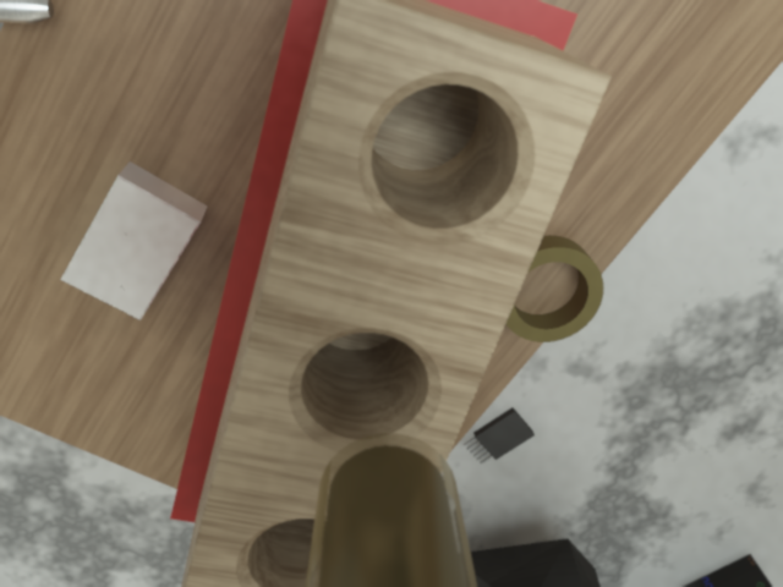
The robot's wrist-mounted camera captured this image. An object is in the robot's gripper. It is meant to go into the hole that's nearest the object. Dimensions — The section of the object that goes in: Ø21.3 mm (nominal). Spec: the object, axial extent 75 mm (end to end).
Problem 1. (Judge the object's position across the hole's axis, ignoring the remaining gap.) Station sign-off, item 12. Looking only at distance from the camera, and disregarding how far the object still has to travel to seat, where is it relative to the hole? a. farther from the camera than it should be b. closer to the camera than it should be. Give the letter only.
a
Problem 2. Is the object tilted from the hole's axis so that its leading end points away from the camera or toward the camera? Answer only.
Away
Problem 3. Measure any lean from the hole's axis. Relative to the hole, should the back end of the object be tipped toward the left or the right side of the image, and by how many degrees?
Toward the right side, 3 degrees
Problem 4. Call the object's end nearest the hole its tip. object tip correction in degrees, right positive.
-3
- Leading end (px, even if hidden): [387, 492]
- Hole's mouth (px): [365, 394]
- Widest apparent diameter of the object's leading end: 123 px
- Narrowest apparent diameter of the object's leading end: 108 px
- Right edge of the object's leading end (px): [449, 486]
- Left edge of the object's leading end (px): [326, 497]
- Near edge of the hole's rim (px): [359, 338]
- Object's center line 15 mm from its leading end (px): [389, 552]
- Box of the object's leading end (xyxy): [326, 436, 449, 544]
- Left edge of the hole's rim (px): [301, 401]
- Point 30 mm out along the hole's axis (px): [377, 522]
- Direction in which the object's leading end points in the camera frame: [-0.02, -0.29, 0.96]
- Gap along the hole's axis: 16.7 mm
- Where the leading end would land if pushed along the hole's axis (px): [380, 426]
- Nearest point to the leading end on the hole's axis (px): [371, 458]
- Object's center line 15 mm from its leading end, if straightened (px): [396, 568]
